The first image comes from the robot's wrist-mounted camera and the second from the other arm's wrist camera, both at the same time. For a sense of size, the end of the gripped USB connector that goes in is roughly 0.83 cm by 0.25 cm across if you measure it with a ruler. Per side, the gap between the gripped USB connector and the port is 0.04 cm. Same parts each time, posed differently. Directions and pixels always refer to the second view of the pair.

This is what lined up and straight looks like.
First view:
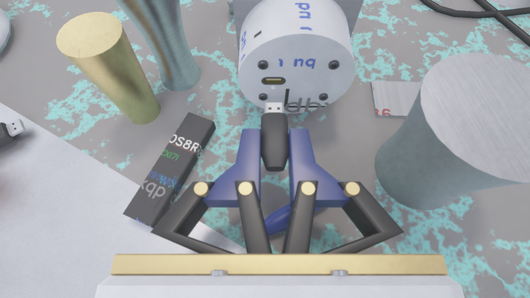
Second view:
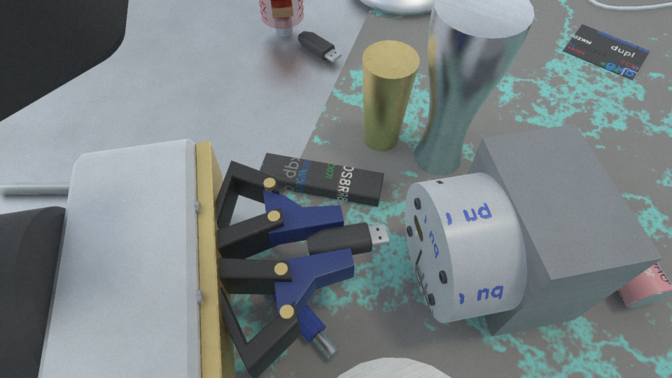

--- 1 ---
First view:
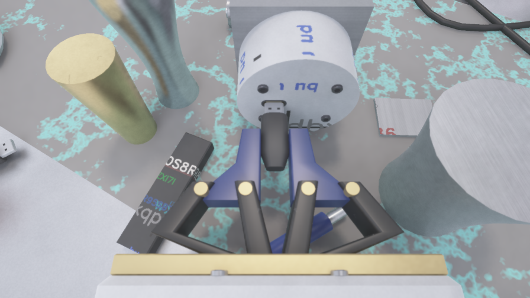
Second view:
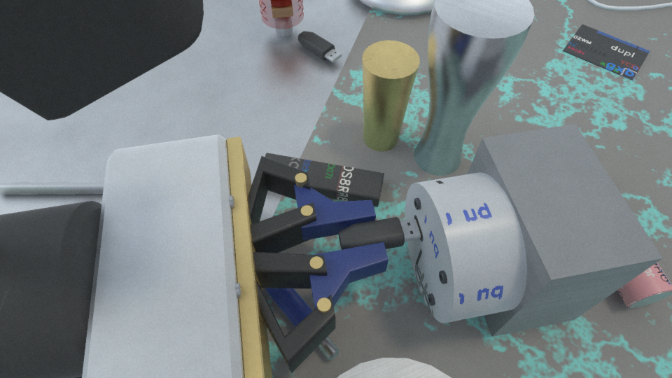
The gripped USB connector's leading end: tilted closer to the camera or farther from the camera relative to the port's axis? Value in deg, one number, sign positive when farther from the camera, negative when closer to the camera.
0
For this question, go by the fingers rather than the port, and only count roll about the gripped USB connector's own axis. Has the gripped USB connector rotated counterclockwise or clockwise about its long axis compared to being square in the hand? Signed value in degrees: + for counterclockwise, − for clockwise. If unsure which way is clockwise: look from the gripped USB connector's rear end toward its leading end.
0
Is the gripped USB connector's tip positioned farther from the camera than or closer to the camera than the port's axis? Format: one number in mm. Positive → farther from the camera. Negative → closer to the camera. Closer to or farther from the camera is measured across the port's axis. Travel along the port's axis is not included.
0
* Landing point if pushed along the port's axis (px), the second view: [418, 228]

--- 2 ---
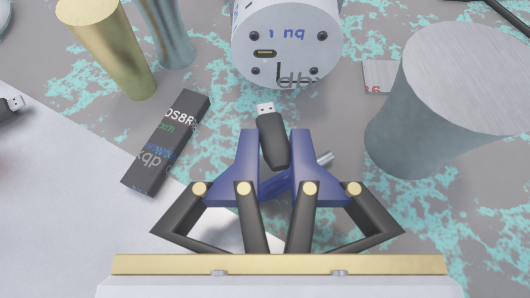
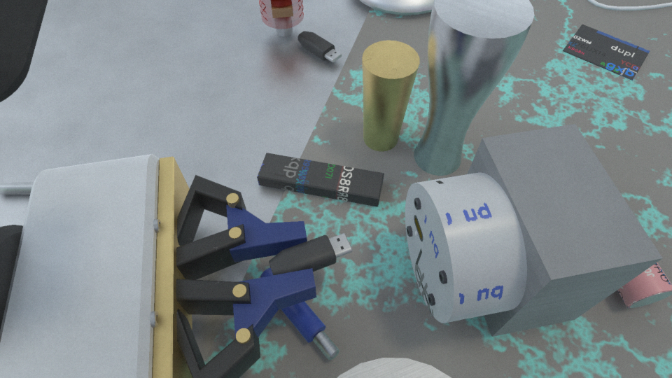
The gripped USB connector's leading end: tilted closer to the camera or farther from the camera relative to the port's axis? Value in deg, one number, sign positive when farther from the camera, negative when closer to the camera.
6
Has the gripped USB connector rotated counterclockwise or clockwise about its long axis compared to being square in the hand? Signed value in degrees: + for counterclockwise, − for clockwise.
0
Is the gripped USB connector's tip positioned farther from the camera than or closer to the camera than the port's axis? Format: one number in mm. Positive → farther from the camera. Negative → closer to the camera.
2
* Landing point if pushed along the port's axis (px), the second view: [417, 230]

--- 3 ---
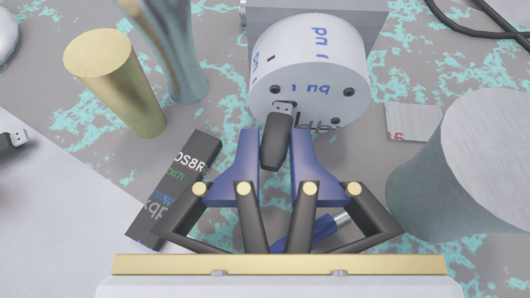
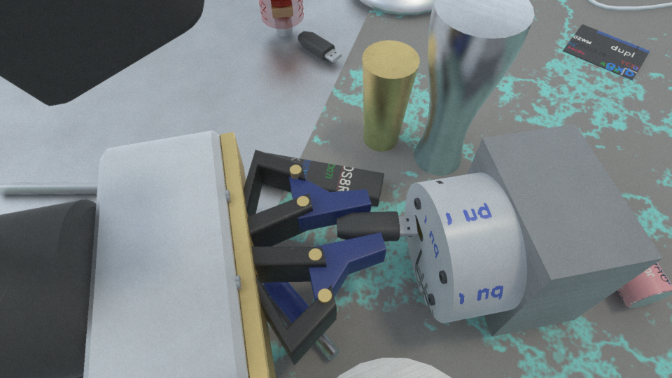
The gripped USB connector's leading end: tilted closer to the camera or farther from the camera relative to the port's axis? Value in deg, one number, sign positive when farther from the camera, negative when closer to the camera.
-5
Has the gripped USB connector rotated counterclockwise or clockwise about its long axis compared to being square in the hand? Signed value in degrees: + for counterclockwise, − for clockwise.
0
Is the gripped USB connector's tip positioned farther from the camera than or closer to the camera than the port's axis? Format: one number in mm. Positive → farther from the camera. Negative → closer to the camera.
-1
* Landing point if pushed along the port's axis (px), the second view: [418, 225]

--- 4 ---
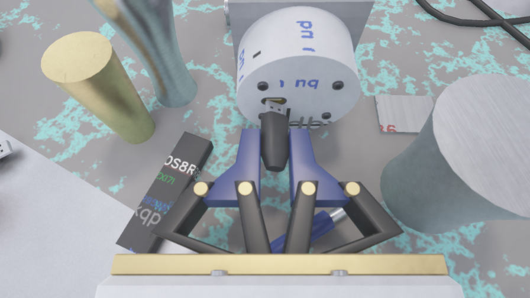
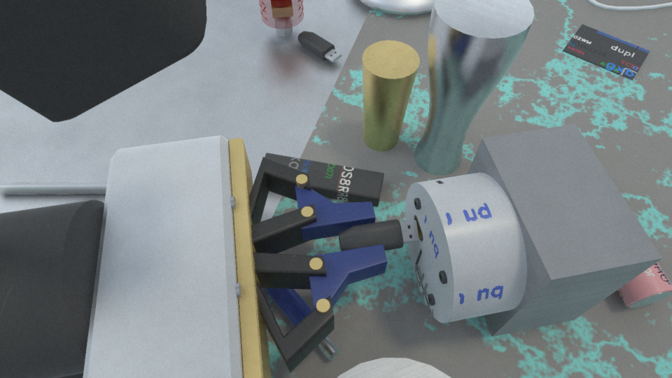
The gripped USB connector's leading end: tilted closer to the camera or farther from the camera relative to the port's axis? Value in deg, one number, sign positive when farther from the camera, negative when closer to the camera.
0
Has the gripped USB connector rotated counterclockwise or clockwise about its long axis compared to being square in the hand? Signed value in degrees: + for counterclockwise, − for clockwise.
-28
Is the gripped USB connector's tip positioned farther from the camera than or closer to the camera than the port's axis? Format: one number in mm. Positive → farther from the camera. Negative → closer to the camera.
1
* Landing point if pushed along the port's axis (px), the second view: [417, 230]
